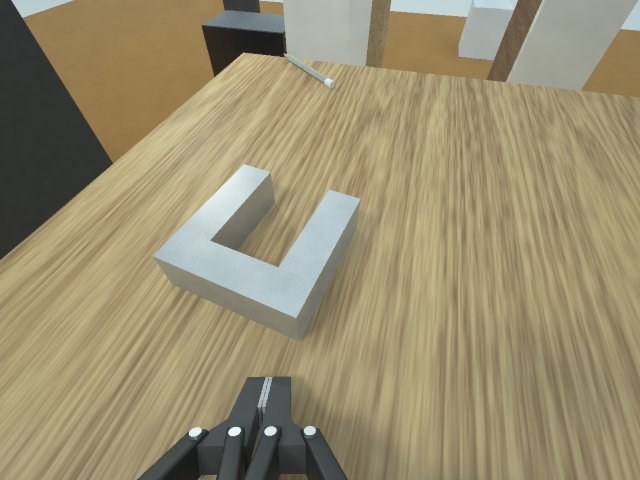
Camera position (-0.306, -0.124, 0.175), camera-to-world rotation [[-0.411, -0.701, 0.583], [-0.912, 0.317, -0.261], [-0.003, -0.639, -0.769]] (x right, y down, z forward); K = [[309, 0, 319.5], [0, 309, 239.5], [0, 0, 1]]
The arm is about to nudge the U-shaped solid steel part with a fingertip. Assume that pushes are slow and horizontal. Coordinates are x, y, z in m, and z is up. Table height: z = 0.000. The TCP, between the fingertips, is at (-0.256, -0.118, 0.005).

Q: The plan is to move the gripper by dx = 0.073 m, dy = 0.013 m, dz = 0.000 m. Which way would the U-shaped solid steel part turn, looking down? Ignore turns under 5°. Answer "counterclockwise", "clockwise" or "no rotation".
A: clockwise

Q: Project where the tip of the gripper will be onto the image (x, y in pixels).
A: (214, 284)

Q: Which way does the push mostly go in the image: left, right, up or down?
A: up

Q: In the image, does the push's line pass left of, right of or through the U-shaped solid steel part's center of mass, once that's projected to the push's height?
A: Left of it
